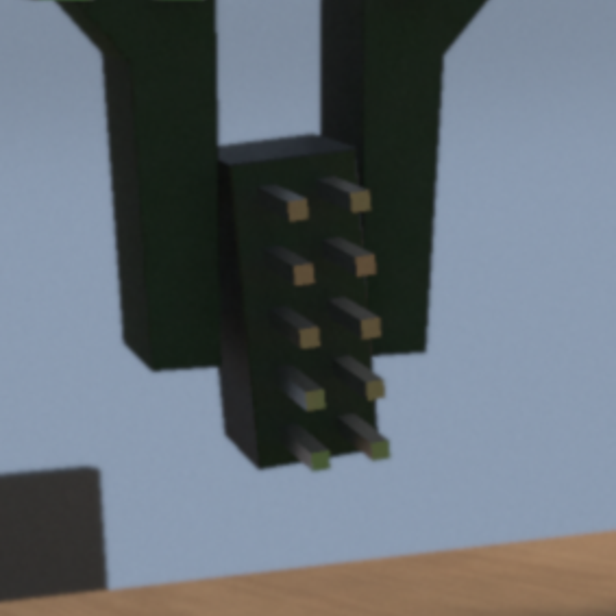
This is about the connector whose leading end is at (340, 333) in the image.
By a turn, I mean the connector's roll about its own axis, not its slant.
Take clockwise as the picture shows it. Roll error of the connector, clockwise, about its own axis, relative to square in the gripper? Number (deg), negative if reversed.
-5
